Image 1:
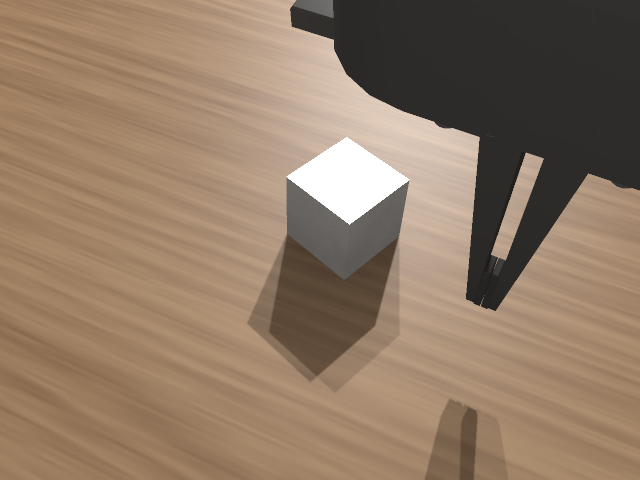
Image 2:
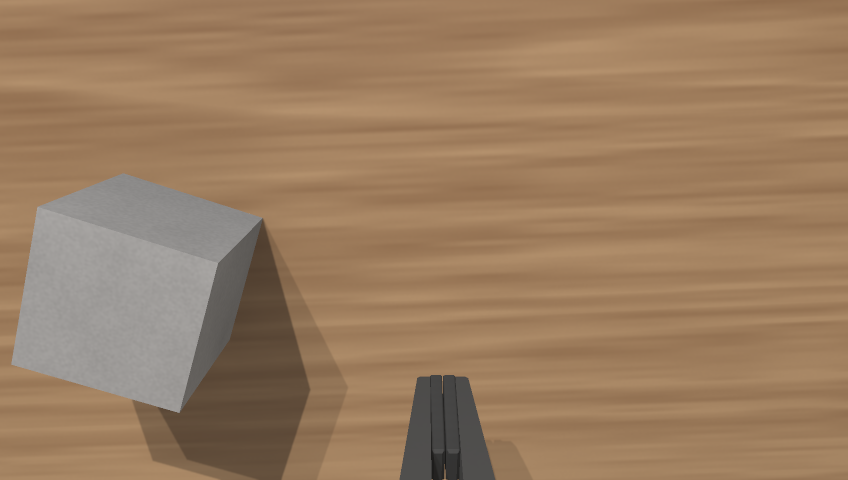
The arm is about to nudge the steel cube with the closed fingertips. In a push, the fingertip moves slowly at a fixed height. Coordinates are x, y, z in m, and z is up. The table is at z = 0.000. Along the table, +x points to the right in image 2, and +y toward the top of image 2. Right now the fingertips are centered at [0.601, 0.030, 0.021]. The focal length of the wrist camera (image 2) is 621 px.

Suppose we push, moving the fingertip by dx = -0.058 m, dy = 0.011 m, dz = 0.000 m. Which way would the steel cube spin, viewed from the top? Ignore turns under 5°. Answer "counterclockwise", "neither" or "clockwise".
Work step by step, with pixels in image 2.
The push goes from [442, 387] to [140, 339].
In image 2, it goes mostly left.
The center of mass is at [149, 284]. Projected to the push's height, it's at [136, 294].
The push's line passes below the center of mass.
Pushing left, below the center of mass, turns it clockwise.
Answer: clockwise

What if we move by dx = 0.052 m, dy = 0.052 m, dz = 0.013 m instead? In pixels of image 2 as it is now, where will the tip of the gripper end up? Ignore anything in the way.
[786, 131]

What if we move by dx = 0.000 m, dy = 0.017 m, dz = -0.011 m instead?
[441, 286]

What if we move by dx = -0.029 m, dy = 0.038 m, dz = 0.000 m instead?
[283, 198]

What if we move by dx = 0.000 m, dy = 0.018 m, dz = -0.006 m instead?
[442, 293]
